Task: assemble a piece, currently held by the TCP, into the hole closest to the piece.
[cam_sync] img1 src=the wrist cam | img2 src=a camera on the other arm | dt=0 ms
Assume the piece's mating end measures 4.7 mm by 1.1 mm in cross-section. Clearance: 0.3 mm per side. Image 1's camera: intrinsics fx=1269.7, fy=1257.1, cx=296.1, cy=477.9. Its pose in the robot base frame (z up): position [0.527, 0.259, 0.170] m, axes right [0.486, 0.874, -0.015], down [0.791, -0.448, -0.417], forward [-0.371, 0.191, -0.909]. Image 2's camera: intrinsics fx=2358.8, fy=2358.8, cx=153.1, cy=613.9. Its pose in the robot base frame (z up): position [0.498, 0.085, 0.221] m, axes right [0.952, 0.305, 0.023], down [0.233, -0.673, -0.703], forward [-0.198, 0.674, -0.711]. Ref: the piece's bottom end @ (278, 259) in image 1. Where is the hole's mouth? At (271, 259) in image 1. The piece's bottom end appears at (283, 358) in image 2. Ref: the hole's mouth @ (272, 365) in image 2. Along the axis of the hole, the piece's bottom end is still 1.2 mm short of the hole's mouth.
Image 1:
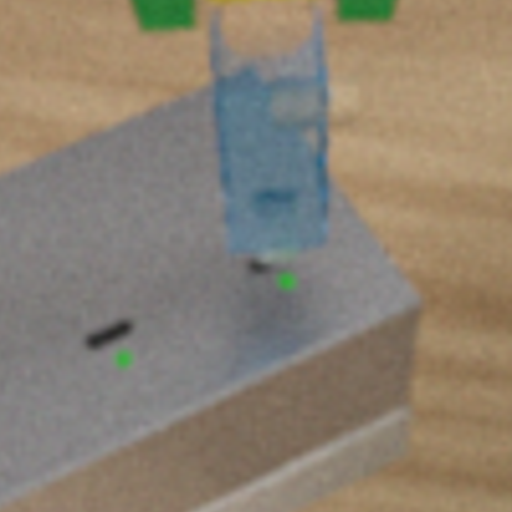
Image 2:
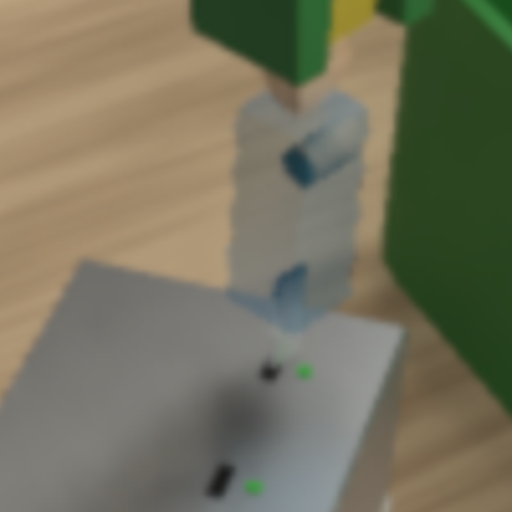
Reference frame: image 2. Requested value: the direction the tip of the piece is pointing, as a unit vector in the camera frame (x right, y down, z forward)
[-0.02, 0.70, 0.71]

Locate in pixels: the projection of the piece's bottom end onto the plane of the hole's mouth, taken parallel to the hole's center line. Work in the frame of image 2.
(282, 366)

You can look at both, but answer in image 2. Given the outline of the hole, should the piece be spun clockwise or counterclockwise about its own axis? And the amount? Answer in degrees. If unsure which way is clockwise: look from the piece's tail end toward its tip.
Hard to tell from this view: probably between 3 degrees clockwise and 30 degrees counterclockwise. A closer look or another angle would help.

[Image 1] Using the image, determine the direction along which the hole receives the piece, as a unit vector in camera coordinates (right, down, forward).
[0.01, 0.42, 0.91]

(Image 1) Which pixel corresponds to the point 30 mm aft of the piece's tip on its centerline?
(269, 82)

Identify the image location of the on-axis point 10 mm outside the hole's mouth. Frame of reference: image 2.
(277, 298)

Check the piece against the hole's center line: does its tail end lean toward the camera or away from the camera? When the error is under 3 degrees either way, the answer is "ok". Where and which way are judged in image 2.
ok

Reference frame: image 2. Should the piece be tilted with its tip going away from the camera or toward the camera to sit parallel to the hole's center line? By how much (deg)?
0 degrees

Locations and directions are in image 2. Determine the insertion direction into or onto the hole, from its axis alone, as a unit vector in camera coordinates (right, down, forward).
[-0.02, 0.70, 0.71]

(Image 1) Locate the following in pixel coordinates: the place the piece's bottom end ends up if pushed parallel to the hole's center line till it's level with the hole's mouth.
(278, 265)

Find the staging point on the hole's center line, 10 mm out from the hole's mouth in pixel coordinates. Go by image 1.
(268, 208)
